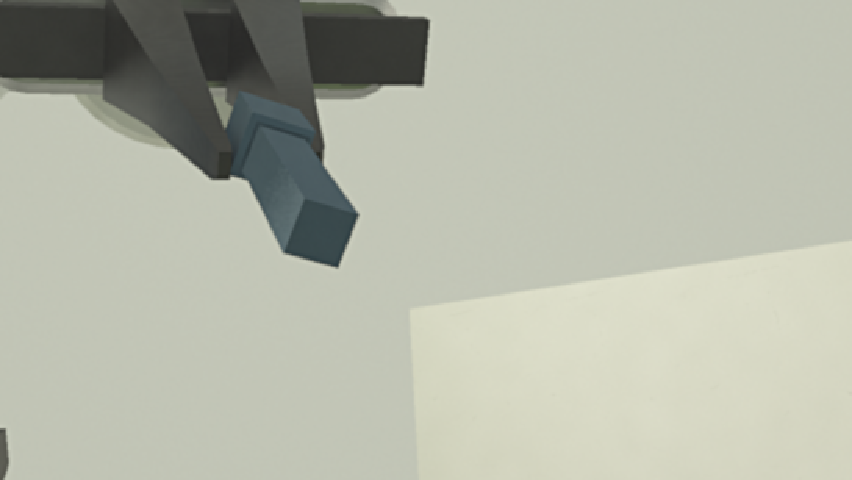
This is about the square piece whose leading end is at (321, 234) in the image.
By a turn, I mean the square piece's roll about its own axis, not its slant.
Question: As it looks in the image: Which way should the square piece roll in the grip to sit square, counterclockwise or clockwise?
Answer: Counterclockwise
